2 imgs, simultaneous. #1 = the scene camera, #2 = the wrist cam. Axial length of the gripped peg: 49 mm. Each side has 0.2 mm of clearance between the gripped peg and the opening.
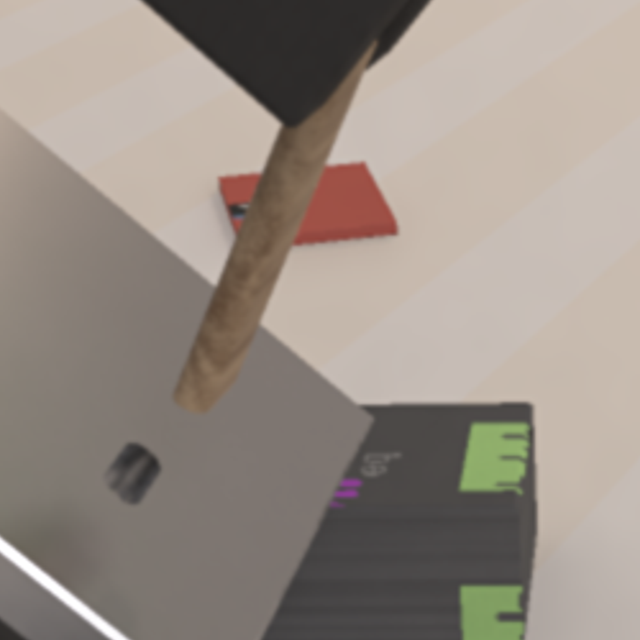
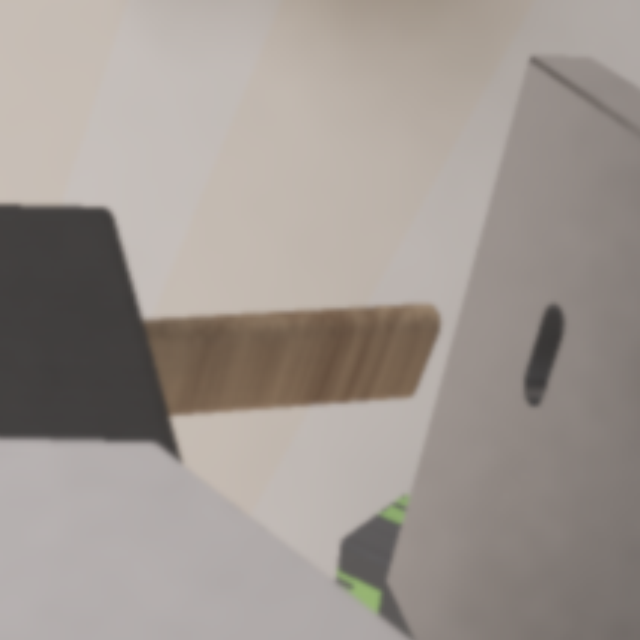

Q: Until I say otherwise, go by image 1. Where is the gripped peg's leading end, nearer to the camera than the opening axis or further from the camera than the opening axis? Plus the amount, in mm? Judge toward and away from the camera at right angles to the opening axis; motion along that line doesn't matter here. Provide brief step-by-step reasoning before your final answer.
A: Image 1: tip at (204, 387), opening at (132, 473)
Image 2: tip at (416, 351), opening at (543, 355)
Let g be the gap along the axis, d the offset away from image 1's camera, and s the offset to the right in image 1
s ≈ -0.1 mm
In image 1 it looks 8.9 mm out along the axis: 0.86 g + 0.5 d = 8.9
In image 2 it looks 0.0 mm across the axis (down is positive): 0.85 d - 0.53 s = 0.0
Solving: g = 10.4 mm, d = -0.1 mm
So: nearer, 0.1 mm
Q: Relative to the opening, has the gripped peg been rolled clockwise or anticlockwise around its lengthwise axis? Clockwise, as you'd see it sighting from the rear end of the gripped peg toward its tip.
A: clockwise
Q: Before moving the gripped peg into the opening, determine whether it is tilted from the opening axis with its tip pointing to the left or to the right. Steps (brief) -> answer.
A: Tip at (204, 387)
20 mm back along its center line: (291, 176)
If it were straight, that would be at (356, 211)
The difference has a component of 72.1 px to the left
At about 13.28 px/mm, that's 72.1 / 13.28 = 5.4 mm
Its rear end leans asin(5.4 / 20) = 16° that way, so its tip points to the right
So: right
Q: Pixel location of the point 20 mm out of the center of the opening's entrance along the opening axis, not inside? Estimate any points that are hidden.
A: (277, 305)
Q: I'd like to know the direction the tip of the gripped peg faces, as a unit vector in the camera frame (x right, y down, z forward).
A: [-0.38, 0.76, 0.53]
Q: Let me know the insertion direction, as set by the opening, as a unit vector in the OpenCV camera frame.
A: [-0.62, 0.63, 0.46]
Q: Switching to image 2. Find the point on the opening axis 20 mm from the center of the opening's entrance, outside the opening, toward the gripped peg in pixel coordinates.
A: (298, 347)
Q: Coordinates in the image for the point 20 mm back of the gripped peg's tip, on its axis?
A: (196, 366)
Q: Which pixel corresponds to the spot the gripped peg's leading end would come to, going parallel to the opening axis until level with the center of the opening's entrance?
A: (544, 355)
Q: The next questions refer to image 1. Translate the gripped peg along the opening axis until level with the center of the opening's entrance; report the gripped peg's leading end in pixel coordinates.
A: (131, 472)
